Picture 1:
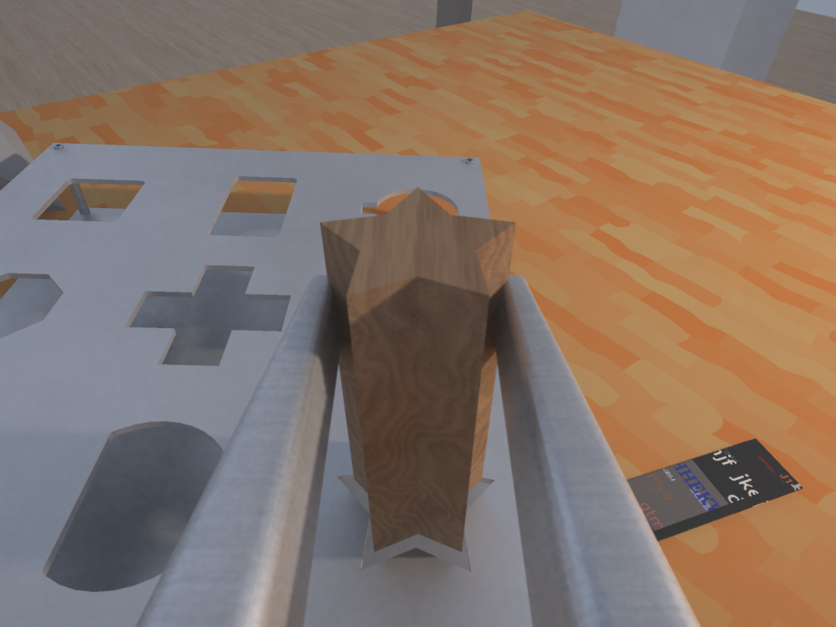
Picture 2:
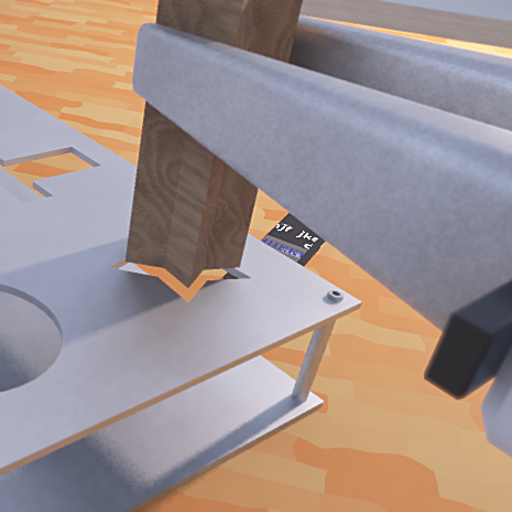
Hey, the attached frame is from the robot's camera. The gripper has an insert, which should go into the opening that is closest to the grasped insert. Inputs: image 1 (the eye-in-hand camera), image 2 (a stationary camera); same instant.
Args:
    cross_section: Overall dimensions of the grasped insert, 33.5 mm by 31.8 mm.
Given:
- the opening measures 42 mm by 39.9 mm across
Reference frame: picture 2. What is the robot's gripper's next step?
It's lined up and straight, so guide it straight in.
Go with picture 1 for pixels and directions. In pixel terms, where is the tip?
(417, 497)
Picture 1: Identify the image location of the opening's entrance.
(416, 501)
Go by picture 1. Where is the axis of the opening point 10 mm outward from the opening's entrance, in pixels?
(417, 480)
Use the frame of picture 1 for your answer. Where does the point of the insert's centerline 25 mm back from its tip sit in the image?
(417, 438)
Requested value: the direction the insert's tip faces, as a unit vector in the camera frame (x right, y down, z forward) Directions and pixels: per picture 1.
[0.00, 0.75, 0.66]
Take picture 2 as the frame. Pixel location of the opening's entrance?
(178, 260)
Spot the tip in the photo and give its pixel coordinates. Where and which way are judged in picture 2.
(180, 254)
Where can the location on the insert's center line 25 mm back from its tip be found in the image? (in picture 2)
(194, 176)
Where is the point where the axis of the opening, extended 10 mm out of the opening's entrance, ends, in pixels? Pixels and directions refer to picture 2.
(184, 230)
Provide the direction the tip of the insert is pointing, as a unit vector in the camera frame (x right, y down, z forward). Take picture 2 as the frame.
[-0.07, 0.79, 0.61]
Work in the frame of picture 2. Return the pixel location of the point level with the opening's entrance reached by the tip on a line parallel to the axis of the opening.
(179, 260)
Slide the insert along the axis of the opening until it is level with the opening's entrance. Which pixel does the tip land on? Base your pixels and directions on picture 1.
(417, 501)
